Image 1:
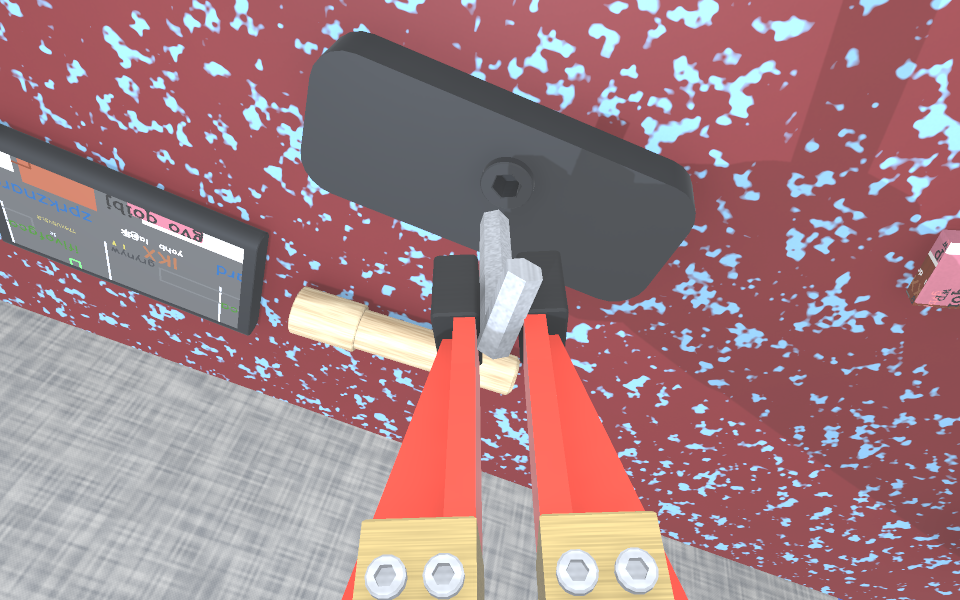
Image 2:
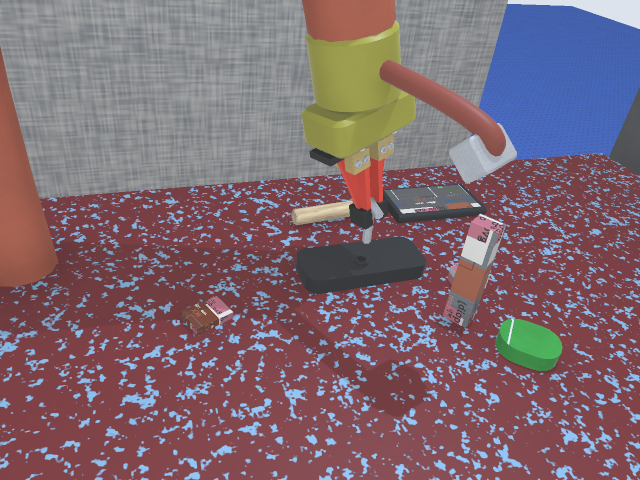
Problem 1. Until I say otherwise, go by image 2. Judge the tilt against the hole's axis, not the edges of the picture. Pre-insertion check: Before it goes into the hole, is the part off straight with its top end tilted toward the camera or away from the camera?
Its top end is tilted 13° toward the camera.
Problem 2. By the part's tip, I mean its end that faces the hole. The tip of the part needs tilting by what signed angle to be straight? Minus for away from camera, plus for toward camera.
+13°
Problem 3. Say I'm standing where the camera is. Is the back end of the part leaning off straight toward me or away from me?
Toward
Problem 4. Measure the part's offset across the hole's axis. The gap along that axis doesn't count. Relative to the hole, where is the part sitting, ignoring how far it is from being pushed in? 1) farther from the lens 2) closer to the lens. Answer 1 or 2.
2
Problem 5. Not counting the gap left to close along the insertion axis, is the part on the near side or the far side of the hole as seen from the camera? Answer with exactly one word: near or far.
near
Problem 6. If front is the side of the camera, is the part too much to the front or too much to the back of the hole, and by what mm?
Too much to the front, 1.3 mm.
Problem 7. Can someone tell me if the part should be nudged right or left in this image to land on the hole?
It should be nudged left.
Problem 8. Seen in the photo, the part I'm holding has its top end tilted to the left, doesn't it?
Yes
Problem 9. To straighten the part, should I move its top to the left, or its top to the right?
Top to the right
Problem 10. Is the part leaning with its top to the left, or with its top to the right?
Top to the left
